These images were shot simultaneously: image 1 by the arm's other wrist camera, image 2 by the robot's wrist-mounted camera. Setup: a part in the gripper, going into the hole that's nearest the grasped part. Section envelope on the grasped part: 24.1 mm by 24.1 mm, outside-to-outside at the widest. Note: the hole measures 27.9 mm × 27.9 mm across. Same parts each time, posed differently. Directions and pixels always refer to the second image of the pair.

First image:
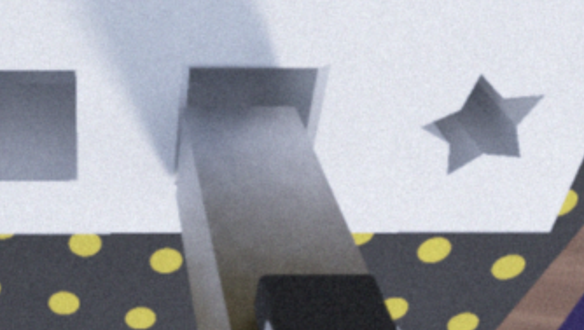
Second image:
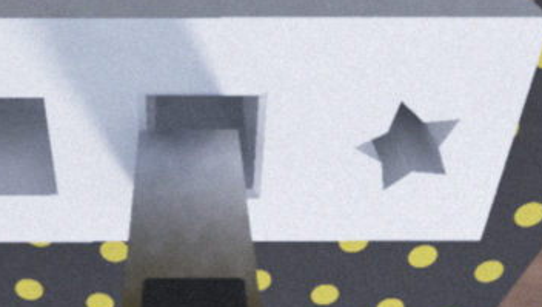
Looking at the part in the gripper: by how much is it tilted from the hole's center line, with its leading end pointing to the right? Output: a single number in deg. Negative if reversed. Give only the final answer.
-0.6

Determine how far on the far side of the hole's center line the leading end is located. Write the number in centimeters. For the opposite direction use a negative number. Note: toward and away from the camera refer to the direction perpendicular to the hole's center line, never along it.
0.45
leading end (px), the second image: [188, 170]
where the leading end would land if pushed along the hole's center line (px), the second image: [188, 163]

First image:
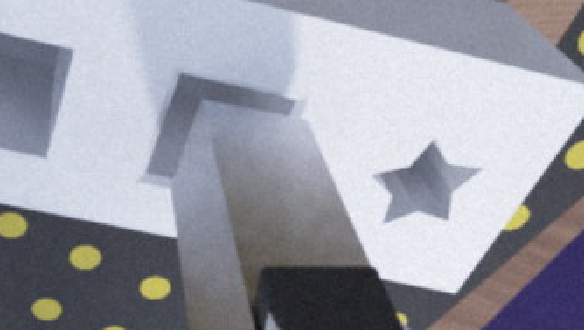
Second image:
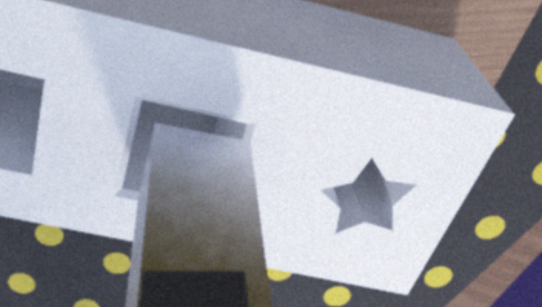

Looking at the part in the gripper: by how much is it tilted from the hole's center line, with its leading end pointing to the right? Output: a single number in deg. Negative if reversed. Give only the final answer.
0.0

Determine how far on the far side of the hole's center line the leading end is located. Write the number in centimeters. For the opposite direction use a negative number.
-0.16
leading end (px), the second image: [192, 172]
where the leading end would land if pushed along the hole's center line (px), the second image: [192, 155]

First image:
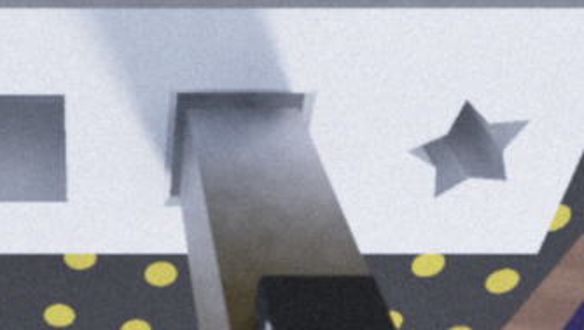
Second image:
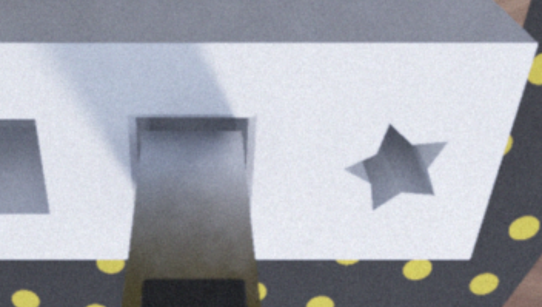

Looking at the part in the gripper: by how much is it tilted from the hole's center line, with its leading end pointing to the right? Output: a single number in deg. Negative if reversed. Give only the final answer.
0.0

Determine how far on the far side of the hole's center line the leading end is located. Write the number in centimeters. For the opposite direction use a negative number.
0.00
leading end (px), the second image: [192, 172]
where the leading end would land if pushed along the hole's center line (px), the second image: [192, 169]

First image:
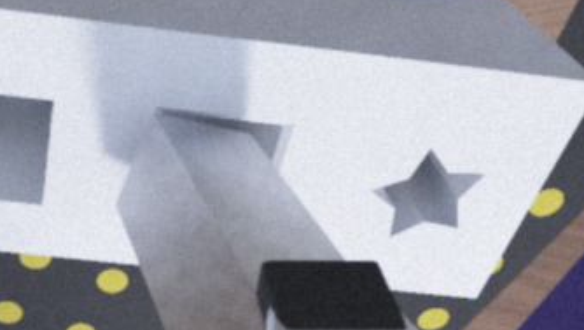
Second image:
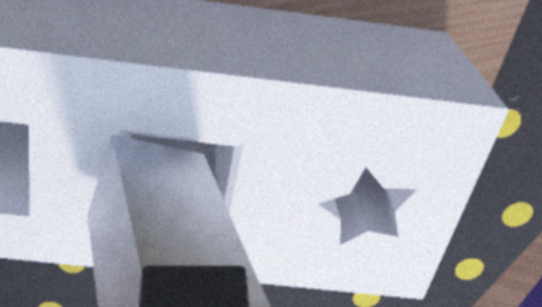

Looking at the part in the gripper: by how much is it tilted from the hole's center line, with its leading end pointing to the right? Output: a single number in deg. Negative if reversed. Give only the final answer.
-11.3

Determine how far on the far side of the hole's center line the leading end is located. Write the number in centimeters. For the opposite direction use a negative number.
-0.39
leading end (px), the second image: [144, 184]
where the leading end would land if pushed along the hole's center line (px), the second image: [145, 174]

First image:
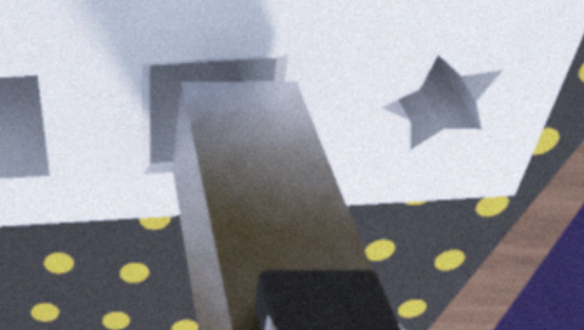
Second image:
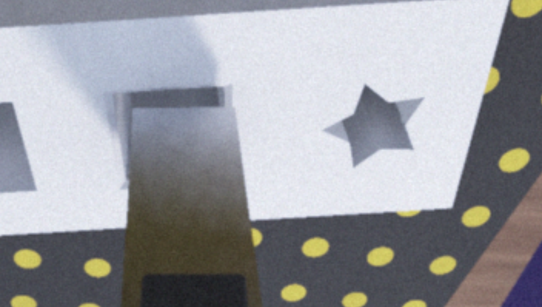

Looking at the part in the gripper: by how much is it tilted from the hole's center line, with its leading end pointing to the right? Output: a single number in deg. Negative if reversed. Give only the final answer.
0.0

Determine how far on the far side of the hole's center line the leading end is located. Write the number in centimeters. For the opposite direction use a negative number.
-0.32
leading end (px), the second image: [184, 148]
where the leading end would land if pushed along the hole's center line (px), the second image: [183, 129]
